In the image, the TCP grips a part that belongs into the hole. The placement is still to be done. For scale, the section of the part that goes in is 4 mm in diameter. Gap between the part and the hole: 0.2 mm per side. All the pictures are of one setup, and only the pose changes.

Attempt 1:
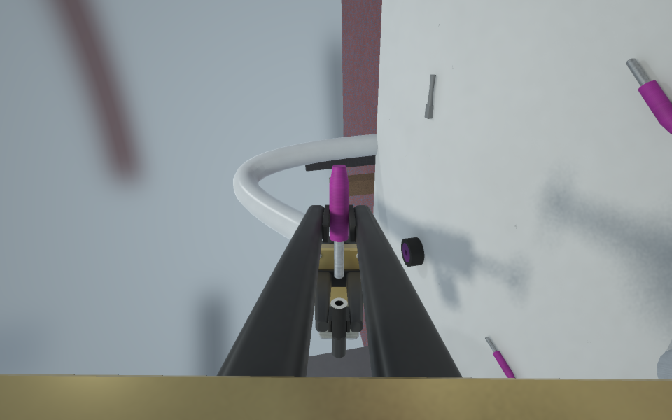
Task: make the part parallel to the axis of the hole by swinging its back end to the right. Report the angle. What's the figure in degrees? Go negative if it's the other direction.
0
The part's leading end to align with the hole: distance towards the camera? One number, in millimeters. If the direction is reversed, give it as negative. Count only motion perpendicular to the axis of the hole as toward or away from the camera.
-19.8
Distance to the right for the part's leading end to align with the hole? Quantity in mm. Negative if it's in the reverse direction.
0.2
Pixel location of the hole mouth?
(339, 303)
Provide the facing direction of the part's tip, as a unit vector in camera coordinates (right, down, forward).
[0.00, 0.94, 0.34]

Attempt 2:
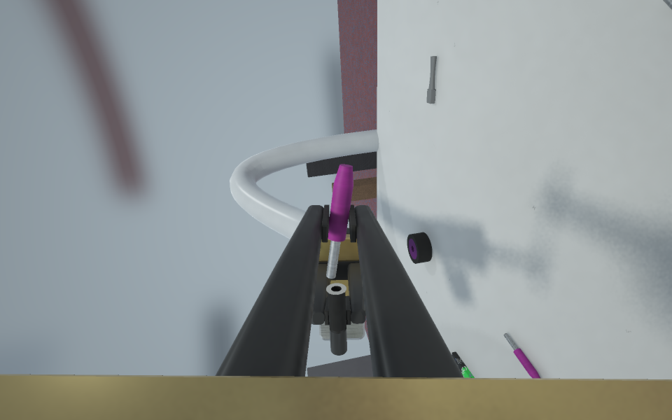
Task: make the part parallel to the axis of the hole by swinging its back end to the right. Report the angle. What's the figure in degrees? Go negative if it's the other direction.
-9
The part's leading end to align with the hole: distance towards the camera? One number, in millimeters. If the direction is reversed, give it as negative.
-1.2
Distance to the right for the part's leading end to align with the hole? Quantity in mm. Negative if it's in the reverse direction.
2.1
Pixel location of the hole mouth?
(336, 288)
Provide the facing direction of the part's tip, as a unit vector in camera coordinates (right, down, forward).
[-0.13, 0.94, 0.32]

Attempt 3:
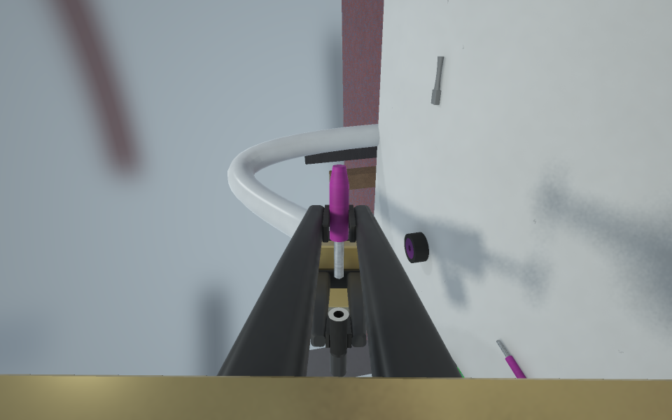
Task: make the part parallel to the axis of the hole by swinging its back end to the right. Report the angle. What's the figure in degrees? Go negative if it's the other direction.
0
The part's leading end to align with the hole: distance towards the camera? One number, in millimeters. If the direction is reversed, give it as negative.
4.2
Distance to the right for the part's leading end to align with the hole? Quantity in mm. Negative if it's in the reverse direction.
0.0
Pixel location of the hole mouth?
(338, 314)
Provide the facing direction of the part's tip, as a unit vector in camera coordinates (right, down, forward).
[0.00, 0.94, 0.34]
